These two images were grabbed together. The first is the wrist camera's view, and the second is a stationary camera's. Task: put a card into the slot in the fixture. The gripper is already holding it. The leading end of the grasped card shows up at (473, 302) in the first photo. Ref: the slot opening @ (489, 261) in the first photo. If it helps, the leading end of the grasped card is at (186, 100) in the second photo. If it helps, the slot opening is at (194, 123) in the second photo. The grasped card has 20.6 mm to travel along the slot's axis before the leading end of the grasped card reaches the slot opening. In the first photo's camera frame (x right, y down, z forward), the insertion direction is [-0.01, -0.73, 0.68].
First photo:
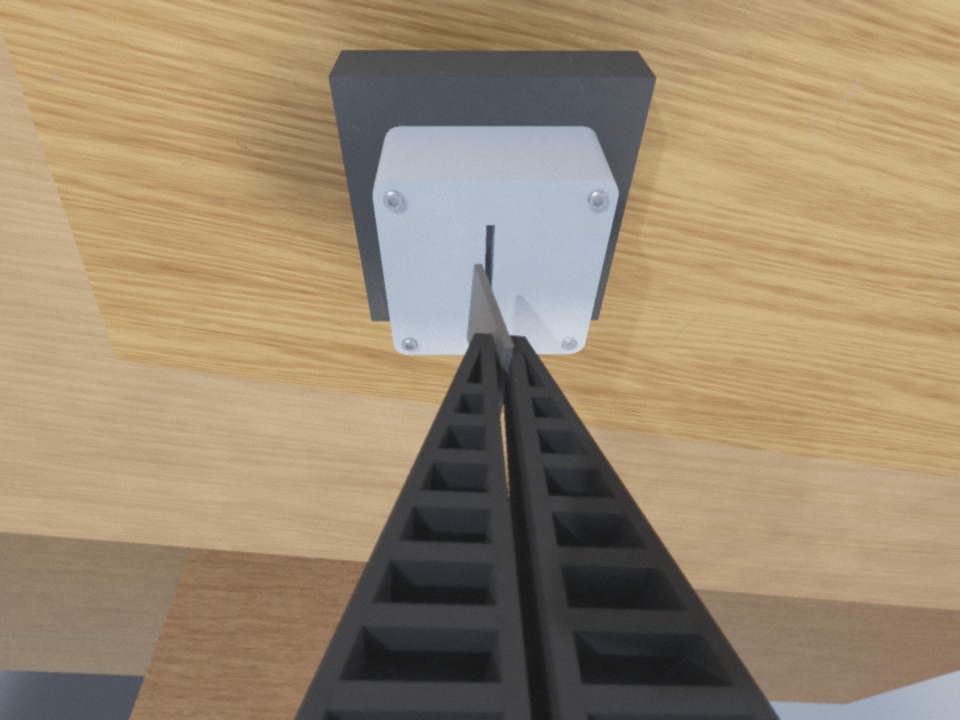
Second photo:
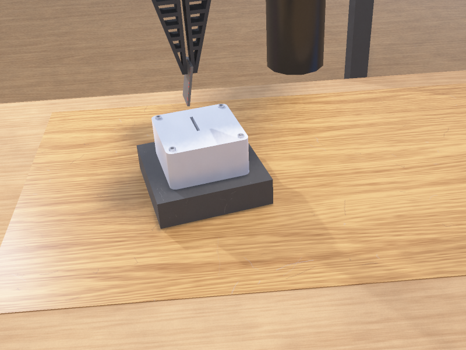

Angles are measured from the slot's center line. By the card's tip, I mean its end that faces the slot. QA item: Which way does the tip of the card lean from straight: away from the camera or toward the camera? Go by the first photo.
The tip leans 2.6° away from the camera.
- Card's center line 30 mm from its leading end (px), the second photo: (189, 64)
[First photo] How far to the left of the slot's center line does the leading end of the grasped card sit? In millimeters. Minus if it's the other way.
+4.8
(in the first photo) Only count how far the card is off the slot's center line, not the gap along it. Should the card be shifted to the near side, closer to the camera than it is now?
No
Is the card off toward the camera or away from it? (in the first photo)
toward
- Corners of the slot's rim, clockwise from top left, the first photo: (486, 225), (495, 225), (492, 294), (484, 294)
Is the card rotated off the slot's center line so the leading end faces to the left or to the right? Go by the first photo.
Left
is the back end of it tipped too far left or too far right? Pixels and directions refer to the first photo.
right
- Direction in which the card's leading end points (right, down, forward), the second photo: [-0.11, 0.88, 0.46]
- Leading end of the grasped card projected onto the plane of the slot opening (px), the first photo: (472, 256)
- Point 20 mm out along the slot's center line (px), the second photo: (192, 101)
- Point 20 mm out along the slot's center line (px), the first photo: (492, 305)
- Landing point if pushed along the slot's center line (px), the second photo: (188, 123)
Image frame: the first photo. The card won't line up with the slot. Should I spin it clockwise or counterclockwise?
Spin it 4.8° counterclockwise.
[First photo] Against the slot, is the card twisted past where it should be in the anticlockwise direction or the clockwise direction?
clockwise
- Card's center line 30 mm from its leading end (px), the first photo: (500, 381)
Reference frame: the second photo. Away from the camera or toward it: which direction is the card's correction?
Toward the camera.
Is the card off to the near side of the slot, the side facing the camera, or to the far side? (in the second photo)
far
